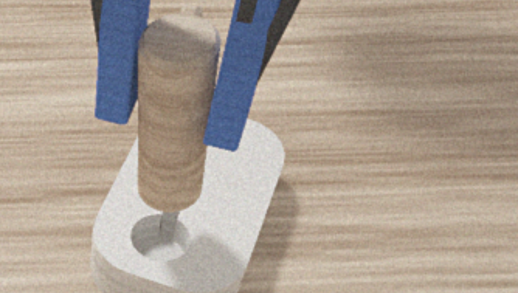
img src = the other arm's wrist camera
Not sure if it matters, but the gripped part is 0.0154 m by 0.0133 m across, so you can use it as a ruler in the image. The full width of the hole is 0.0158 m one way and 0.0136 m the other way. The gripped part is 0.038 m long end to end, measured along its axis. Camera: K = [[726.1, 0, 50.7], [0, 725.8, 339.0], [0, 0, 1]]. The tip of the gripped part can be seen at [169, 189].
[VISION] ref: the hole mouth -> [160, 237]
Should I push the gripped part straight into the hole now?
Not yet. Tilt the gripped part's tail end 4° right and 4° to the far side, pivoting on its tip. Twist it 3° clockwise, as seen from its tail end. Then guide it straight in.
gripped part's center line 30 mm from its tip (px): [176, 77]
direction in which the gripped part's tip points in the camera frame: [0.10, 0.46, 0.88]
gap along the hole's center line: 15.7 mm
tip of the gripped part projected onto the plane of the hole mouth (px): [160, 237]
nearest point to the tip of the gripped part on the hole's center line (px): [169, 189]
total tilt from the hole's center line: 6°
